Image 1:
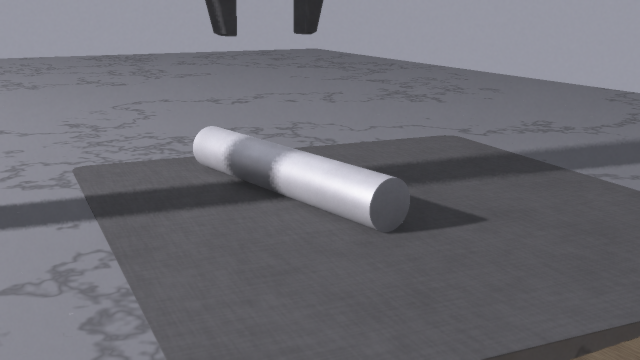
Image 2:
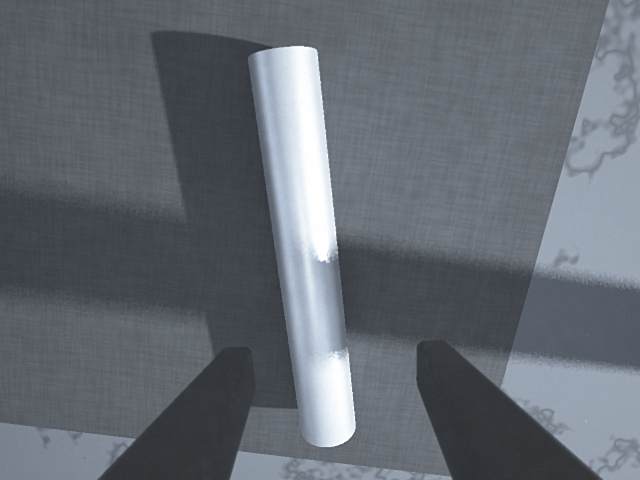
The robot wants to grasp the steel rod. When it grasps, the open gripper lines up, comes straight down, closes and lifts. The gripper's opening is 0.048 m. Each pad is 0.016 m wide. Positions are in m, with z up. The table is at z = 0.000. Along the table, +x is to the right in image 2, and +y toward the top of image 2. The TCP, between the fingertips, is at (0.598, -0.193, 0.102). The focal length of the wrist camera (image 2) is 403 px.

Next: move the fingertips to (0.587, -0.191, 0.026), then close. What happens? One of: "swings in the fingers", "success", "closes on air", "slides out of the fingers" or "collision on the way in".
slides out of the fingers

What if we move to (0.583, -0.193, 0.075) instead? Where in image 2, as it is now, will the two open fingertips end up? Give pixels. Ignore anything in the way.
(223, 327) and (356, 323)
